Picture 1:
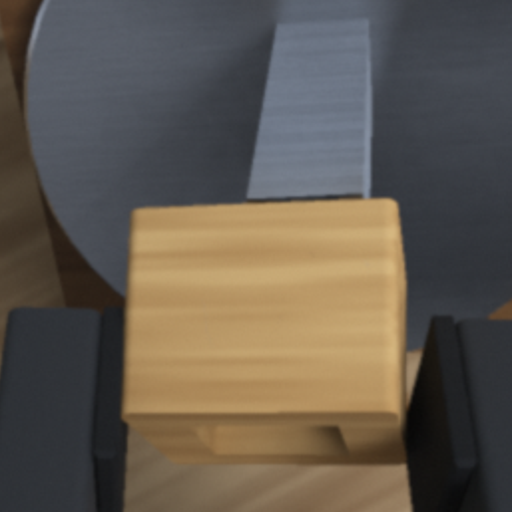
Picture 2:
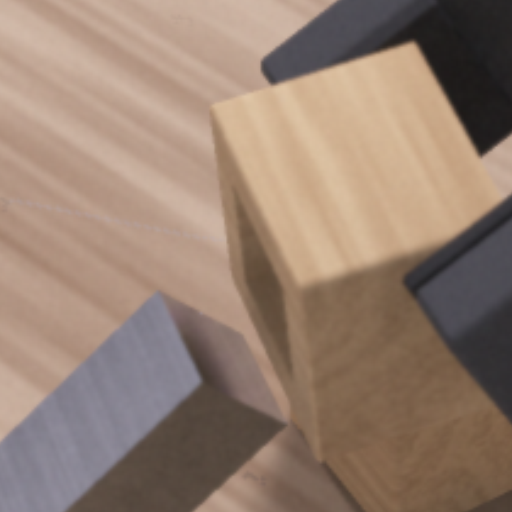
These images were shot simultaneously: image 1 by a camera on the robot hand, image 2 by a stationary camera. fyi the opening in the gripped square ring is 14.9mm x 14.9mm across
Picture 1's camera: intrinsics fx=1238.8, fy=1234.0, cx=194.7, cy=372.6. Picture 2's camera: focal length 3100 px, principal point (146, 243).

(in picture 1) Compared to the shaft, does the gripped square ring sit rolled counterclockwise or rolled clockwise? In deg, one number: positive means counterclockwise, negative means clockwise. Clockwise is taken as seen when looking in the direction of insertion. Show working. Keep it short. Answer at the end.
Across its leading end, its midline runs from (157, 253) to (402, 245)
Matched to the shaft, that would run from (157, 252) to (402, 246)
So it's rolled about 1° counterclockwise
Final answer: 1
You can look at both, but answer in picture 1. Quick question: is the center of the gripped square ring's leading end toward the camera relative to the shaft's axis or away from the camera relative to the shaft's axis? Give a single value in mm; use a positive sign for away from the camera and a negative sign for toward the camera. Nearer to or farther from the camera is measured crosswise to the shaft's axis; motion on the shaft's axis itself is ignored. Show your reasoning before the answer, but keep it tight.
Picture 1: leading end at (277, 249), shaft at (308, 245)
Picture 2: leading end at (263, 285), shaft at (222, 357)
Let g be the gap along the axis, d the offset away from picture 1's camera, and s the offset to the right in picture 1
s ≈ -3.4 mm
In picture 1 it looks 0.7 mm out along the axis: 0.53 g + 0.85 d + 0.02 s = 0.7
In picture 2 it looks 7.7 mm out along the axis: 0.94 g + 0.2 d + 0.27 s = 7.7
Solving: g = 10.3 mm, d = -5.5 mm
Final answer: -5.5
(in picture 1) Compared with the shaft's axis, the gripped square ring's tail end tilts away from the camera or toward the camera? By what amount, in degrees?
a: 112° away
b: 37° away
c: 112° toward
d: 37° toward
b
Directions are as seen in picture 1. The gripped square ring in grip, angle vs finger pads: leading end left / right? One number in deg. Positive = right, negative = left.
1
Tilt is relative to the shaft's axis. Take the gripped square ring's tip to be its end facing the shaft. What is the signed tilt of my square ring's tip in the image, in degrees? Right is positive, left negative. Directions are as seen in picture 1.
-5°
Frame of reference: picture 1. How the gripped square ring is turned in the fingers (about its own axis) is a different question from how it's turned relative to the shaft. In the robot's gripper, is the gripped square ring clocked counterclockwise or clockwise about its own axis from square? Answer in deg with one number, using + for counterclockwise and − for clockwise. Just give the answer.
13
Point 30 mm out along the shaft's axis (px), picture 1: (293, 406)
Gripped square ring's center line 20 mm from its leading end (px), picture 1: (273, 428)
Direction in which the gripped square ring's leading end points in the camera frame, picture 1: [0.04, -0.97, 0.25]
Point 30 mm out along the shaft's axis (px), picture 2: (433, 158)
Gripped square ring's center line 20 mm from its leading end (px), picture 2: (454, 224)
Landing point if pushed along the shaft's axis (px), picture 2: (191, 353)
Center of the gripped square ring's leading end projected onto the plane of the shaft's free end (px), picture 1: (283, 201)
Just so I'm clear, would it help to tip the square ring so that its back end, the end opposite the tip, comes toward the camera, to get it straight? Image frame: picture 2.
Yes
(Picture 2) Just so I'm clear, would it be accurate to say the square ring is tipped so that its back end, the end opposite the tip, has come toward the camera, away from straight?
No
